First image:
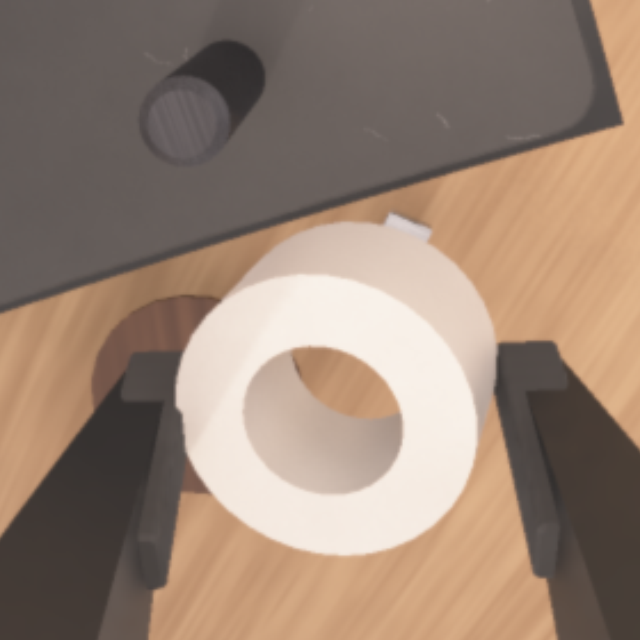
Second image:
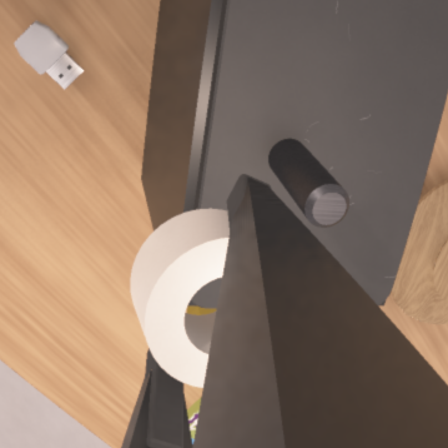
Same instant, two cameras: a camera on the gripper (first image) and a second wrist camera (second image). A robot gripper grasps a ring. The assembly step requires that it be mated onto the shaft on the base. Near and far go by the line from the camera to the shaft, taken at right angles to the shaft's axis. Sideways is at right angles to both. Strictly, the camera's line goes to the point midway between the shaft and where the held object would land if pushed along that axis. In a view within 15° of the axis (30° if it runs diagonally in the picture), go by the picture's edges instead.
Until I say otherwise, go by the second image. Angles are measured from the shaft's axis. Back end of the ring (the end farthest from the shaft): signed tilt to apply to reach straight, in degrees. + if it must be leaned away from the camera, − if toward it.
6°

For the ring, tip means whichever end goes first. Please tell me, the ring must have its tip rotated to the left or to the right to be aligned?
To the right.

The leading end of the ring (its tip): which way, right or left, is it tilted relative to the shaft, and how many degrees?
Left, 8°

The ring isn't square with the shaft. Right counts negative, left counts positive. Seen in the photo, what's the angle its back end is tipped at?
-8°

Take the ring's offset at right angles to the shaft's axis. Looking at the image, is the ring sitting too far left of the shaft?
Yes
